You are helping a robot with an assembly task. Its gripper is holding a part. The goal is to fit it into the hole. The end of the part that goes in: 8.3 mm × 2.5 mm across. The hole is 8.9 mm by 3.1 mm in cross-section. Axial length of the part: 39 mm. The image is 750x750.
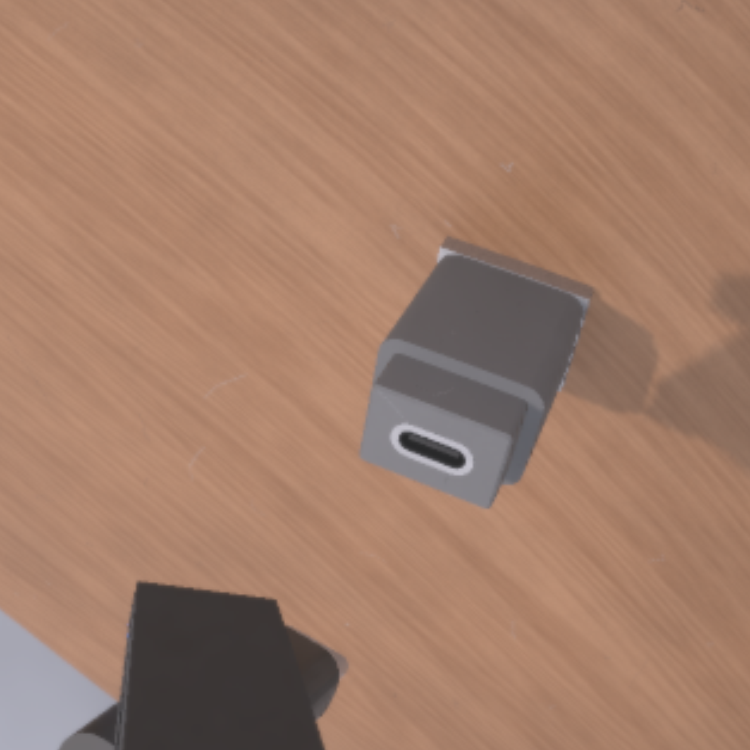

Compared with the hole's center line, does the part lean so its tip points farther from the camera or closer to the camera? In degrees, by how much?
30° farther
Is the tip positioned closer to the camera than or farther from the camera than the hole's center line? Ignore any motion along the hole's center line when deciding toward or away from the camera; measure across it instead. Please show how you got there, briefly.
Tip at (312, 650), hole at (431, 449)
Gap along the axis ≈ 34.4 mm
Pushed straight in, it lands at (427, 452)
Its miss has a component of 4.8 px farther from the camera
Scale that way ≈ 6.09 px/mm
Offset = 4.8 / 6.09 = 0.8 mm
Answer: farther
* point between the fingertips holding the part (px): (181, 693)
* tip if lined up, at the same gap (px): (318, 648)
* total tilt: 32°
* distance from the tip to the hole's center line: 0.9 mm
